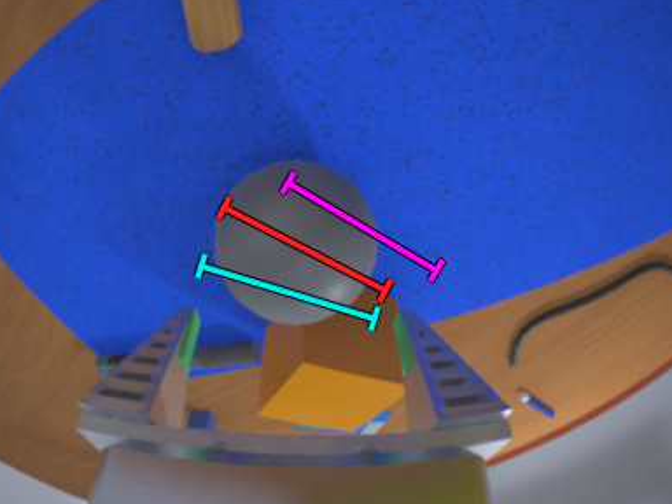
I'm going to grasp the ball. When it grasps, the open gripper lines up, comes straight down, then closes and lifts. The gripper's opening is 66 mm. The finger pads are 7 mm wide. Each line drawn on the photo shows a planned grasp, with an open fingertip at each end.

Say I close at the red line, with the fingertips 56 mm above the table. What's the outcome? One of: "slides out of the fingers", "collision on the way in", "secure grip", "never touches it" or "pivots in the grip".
slides out of the fingers
